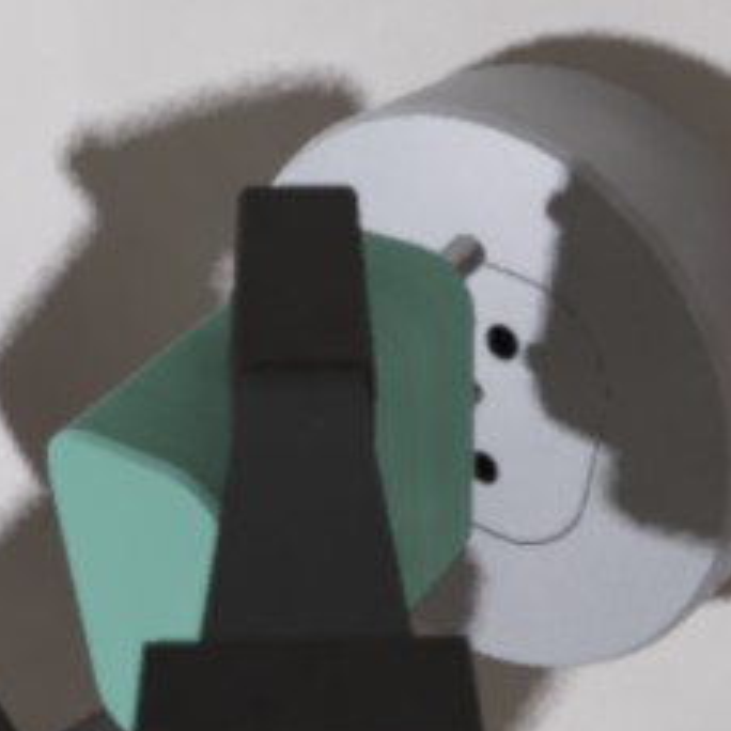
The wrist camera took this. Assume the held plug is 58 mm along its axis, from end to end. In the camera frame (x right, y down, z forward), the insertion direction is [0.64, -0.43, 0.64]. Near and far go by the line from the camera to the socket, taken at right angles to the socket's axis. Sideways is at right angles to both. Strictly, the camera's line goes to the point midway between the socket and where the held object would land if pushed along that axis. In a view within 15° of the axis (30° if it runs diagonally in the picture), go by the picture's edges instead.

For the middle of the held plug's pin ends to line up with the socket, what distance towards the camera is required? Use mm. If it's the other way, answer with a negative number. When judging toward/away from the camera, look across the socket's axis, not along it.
-12.9
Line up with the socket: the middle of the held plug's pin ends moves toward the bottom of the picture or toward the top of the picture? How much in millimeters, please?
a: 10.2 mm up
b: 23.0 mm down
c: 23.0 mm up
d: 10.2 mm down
d
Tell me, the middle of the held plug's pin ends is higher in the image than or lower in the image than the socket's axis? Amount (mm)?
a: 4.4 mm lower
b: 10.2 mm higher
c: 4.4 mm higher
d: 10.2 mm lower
b
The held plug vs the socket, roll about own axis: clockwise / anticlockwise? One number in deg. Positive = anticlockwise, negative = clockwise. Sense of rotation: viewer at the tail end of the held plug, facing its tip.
4
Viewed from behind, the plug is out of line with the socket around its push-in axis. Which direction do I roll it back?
Clockwise
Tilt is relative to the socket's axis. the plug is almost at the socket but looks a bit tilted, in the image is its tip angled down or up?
its tip is angled up.
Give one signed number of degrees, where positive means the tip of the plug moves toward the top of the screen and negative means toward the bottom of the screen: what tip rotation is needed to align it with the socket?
-9
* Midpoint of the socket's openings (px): [492, 407]
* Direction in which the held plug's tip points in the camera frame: [0.56, -0.55, 0.62]
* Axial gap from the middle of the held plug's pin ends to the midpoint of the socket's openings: 9.1 mm
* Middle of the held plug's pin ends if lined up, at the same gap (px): [450, 435]
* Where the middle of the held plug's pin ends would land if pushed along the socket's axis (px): [513, 294]
